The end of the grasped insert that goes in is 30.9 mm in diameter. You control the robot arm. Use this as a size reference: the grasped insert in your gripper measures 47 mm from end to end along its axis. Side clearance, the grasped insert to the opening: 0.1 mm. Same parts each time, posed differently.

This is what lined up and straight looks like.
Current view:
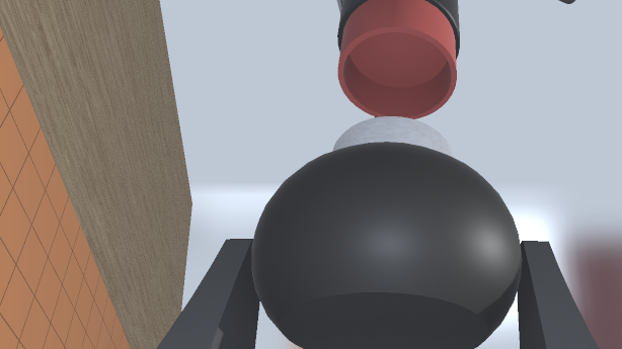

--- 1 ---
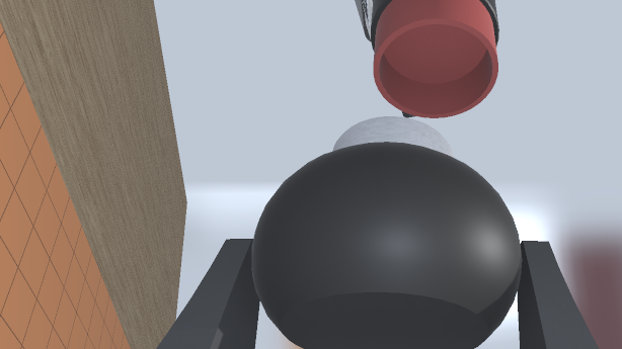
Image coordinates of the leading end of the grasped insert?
(393, 157)
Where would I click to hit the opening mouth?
(435, 73)
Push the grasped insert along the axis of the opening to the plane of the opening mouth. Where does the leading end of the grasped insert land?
(396, 88)
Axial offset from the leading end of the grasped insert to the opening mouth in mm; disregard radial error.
25.2 mm

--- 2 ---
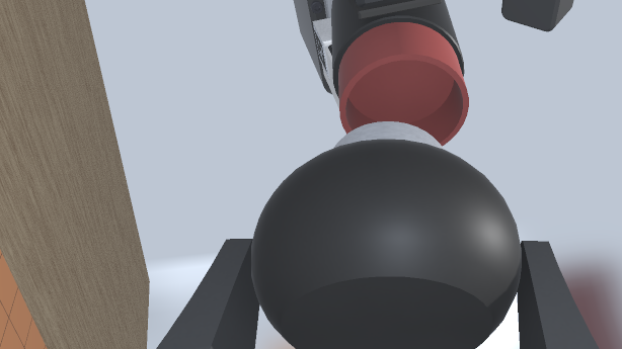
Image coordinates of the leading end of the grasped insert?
(389, 165)
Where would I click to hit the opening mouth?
(405, 111)
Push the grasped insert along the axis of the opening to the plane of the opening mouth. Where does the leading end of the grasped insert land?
(385, 134)
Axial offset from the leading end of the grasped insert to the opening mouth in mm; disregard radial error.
11.9 mm

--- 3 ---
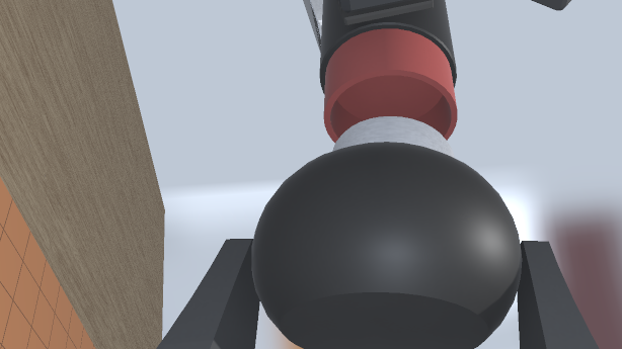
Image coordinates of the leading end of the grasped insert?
(393, 157)
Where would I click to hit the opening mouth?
(391, 121)
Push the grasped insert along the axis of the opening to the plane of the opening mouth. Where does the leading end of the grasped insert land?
(392, 132)
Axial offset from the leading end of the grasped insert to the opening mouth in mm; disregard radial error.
8.5 mm

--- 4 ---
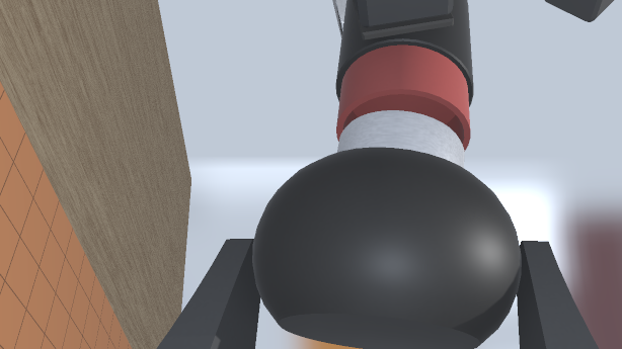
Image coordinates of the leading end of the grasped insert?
(402, 146)
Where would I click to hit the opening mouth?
(403, 137)
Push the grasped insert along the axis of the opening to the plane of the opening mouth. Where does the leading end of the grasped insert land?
(403, 131)
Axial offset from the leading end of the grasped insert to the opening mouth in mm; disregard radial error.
4.7 mm

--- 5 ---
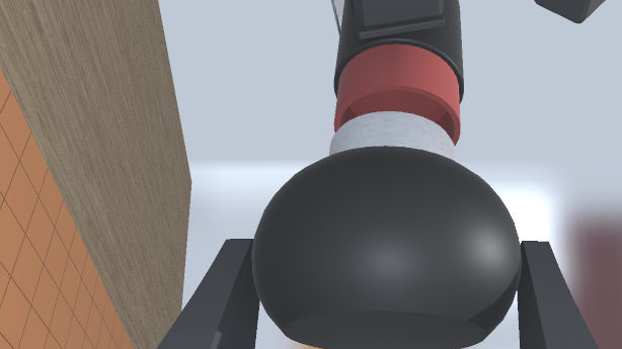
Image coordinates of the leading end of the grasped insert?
(393, 148)
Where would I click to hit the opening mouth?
(397, 131)
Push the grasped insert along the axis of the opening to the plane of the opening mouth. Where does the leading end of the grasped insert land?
(394, 115)
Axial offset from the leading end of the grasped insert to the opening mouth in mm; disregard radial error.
10.7 mm

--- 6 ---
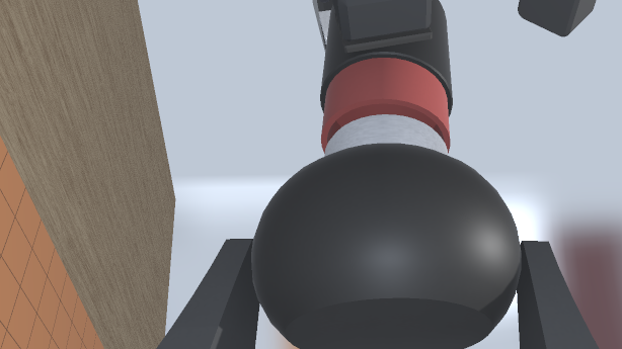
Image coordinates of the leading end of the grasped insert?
(386, 154)
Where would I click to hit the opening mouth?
(386, 146)
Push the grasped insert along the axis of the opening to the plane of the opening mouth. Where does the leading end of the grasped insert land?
(387, 136)
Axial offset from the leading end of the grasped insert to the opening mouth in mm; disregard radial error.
6.1 mm

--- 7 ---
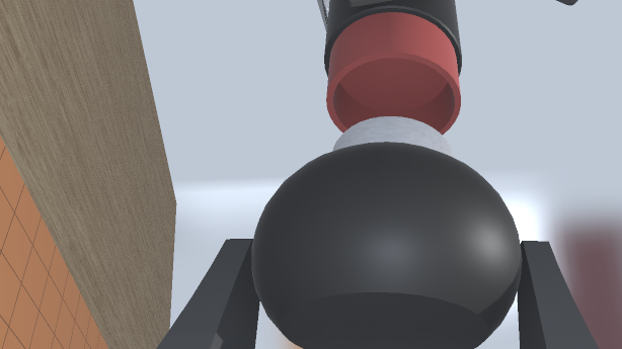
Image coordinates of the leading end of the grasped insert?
(393, 157)
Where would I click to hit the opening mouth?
(394, 106)
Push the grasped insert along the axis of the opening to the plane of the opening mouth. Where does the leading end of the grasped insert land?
(393, 124)
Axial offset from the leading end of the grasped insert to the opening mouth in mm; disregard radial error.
11.2 mm
